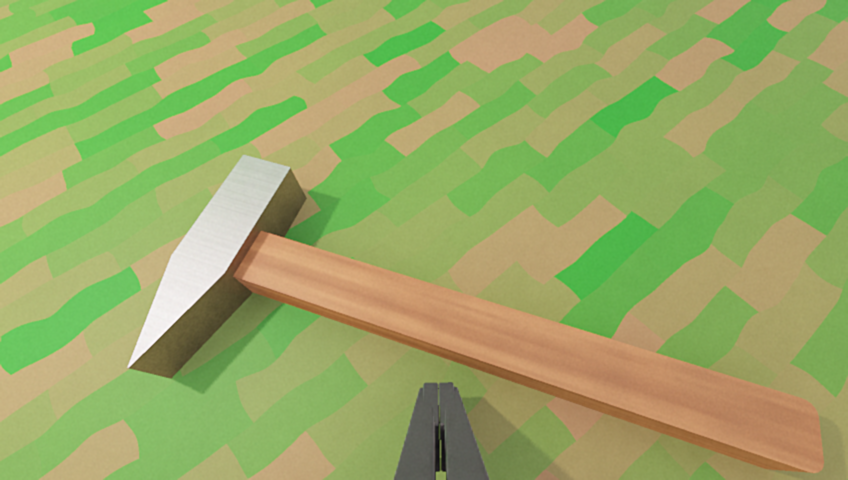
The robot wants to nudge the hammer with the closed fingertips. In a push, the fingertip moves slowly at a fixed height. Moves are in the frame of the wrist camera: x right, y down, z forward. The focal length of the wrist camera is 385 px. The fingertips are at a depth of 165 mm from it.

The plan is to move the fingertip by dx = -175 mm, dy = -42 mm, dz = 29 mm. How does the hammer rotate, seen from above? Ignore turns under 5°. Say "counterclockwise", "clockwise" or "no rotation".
clockwise
